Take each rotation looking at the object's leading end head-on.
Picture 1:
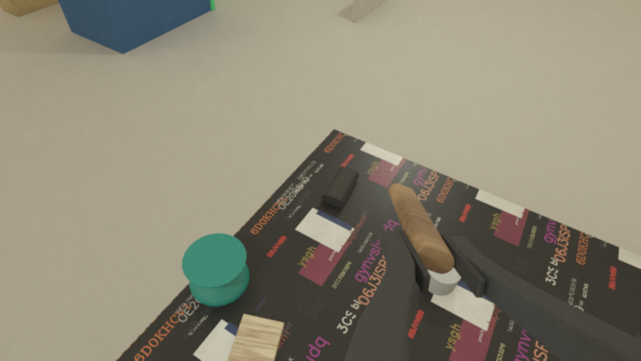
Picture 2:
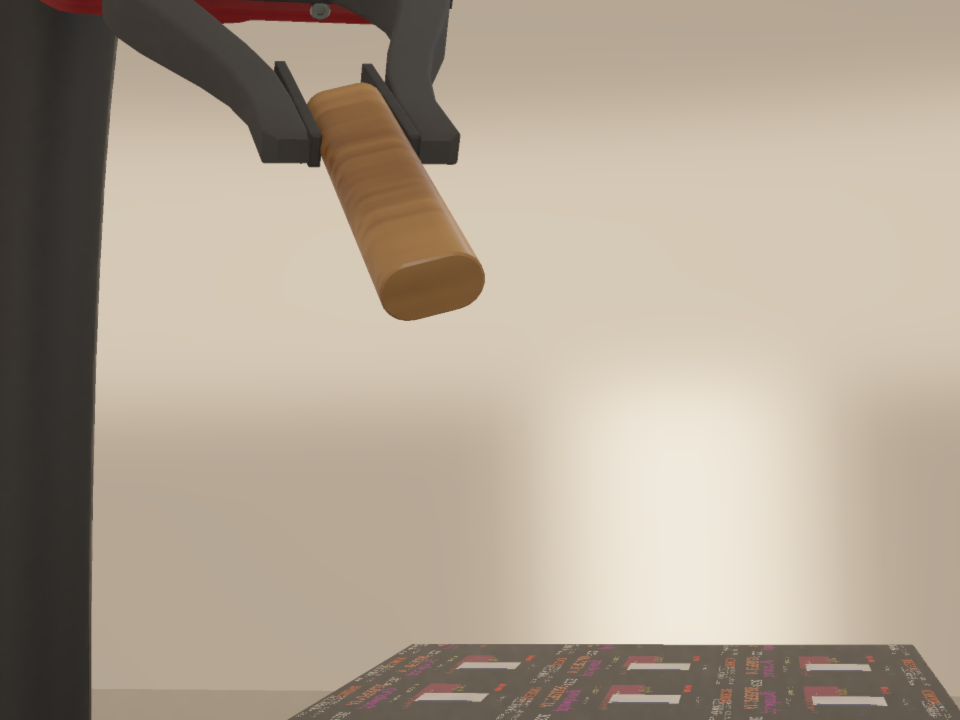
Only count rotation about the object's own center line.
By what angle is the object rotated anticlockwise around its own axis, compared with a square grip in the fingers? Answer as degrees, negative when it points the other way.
+15
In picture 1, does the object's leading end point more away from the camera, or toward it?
Away
